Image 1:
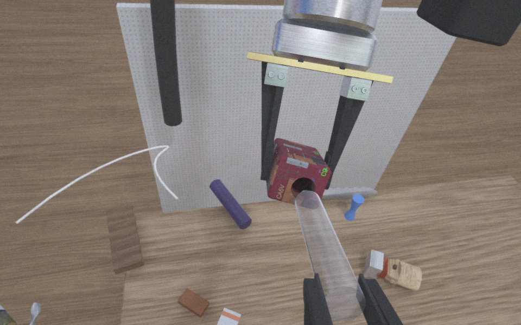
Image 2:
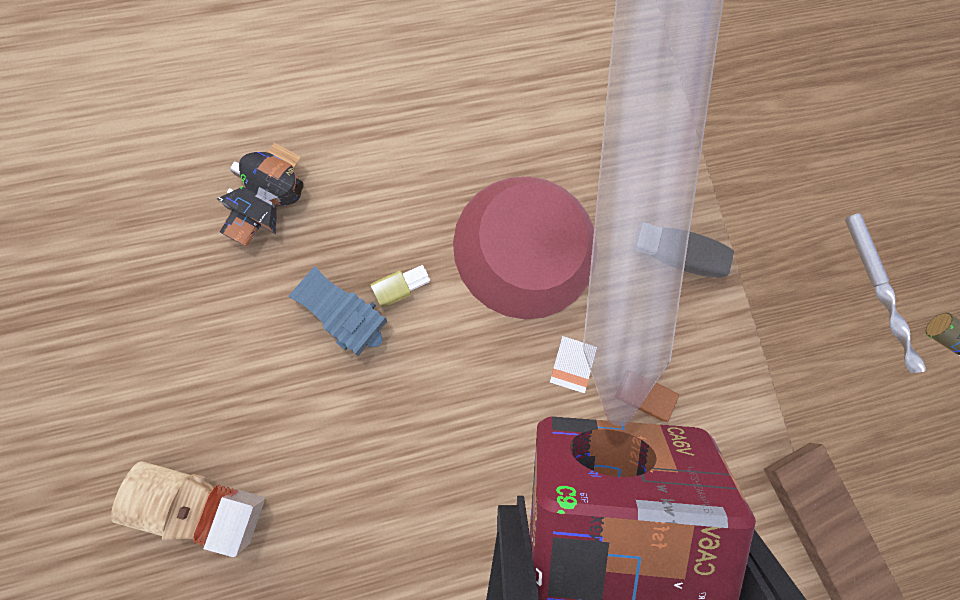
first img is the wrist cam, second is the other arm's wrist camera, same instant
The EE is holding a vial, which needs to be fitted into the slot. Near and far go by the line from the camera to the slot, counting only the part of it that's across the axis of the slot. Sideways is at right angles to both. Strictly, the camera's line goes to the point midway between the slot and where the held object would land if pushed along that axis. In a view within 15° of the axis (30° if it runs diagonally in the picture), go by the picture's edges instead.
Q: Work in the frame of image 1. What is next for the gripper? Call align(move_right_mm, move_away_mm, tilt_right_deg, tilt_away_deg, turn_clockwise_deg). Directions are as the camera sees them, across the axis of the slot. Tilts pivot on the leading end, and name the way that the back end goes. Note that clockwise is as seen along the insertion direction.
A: align(0.4, 0.2, 0, 0, 0)
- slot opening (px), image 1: x=303, y=188
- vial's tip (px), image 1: x=304, y=193
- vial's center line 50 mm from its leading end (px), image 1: x=314, y=223
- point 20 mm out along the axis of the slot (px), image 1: x=306, y=198
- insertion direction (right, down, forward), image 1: [-0.02, -0.32, 0.95]
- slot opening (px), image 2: x=612, y=451
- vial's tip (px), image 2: x=618, y=420
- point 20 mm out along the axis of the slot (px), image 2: x=621, y=378
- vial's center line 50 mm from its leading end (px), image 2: x=642, y=216
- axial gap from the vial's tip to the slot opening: 0.009 m
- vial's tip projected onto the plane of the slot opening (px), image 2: x=614, y=451
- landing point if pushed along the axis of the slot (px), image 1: x=302, y=188
